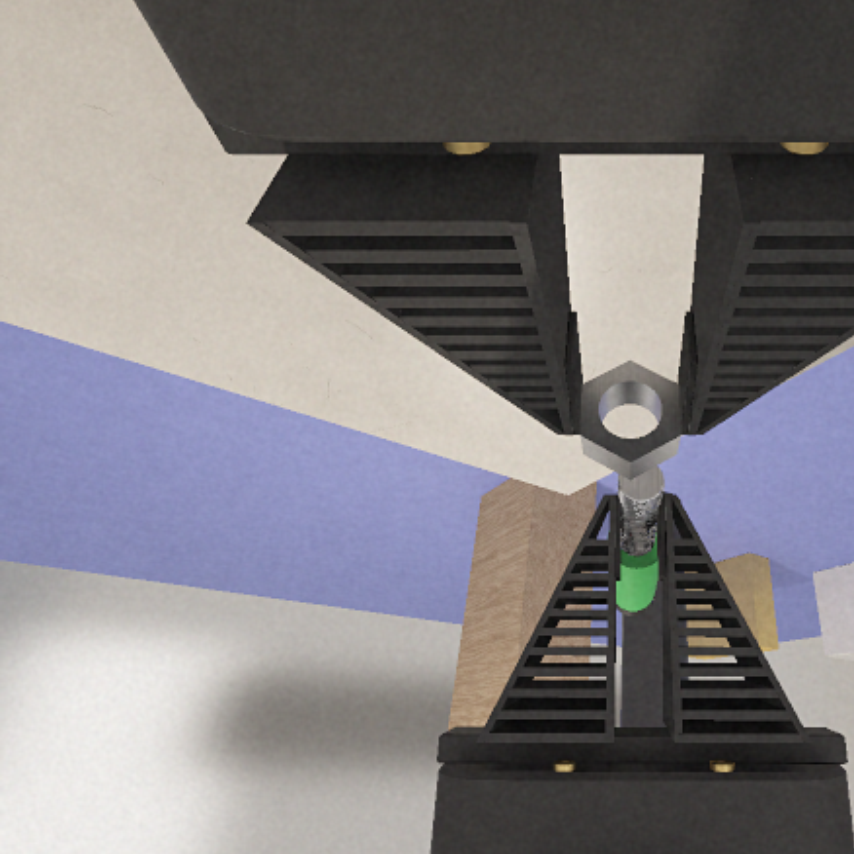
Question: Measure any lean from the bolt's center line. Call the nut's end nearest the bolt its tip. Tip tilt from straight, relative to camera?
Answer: 4.7° away from the camera.

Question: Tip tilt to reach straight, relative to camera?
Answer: 4.7° toward the camera.

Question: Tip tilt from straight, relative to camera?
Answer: 4.7° away from the camera.

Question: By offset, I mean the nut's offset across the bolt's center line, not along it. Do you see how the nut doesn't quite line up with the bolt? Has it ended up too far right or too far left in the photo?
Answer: It's ended up too far left.

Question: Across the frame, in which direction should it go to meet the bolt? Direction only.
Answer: right

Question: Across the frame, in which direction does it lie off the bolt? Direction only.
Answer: left
